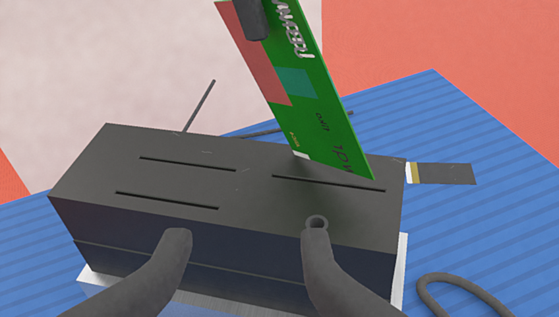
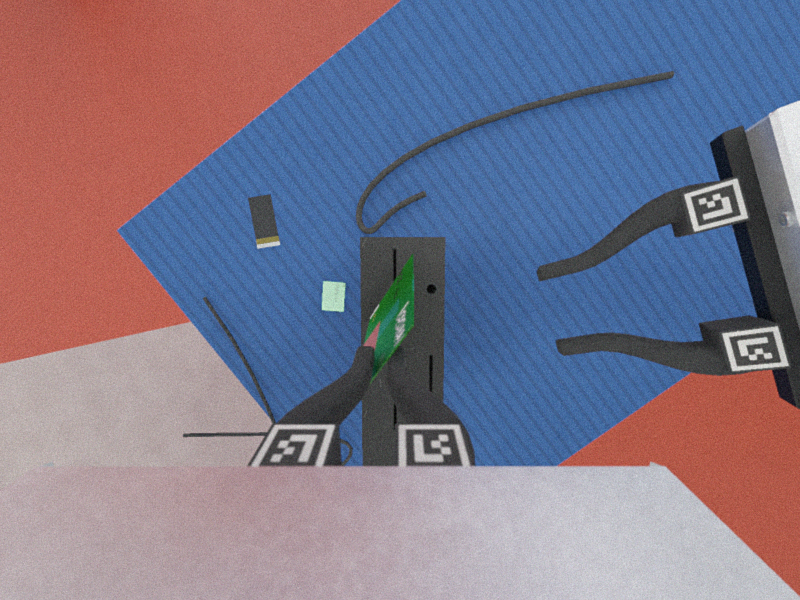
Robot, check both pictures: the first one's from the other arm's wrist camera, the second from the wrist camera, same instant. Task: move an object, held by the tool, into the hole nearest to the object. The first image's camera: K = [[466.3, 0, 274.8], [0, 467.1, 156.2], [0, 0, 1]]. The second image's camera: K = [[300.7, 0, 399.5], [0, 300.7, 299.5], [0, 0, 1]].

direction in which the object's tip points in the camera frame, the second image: [0.04, -0.44, 0.90]
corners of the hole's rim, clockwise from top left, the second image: (393, 250), (395, 250), (395, 327), (393, 327)
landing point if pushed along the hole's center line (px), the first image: (331, 179)
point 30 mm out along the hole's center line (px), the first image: (326, 135)
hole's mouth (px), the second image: (394, 289)
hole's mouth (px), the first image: (327, 182)
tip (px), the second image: (390, 287)
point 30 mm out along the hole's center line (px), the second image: (393, 291)
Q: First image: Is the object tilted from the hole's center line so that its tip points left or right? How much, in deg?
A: 21 degrees right
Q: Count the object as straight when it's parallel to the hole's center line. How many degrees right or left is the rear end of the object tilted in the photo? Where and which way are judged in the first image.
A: 21° left.
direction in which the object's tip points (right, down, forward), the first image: [0.42, 0.74, 0.52]
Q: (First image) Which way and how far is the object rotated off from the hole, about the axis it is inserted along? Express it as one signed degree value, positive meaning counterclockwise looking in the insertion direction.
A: -32°
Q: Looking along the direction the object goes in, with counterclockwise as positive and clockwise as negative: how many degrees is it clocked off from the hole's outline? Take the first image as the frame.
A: -32°
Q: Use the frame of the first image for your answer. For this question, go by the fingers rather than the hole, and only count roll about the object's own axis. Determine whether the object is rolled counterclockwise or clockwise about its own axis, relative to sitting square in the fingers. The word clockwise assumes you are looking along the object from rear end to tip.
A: clockwise
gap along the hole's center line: 9 mm
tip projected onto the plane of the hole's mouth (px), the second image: (391, 286)
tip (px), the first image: (331, 166)
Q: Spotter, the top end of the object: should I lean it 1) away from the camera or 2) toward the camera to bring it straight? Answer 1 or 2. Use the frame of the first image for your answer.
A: 2
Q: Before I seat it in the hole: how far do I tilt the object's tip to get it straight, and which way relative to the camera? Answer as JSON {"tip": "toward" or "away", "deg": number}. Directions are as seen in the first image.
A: {"tip": "away", "deg": 6}
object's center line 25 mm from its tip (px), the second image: (388, 304)
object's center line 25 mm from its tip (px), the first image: (311, 124)
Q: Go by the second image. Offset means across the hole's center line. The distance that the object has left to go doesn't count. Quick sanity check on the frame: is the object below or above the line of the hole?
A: Above
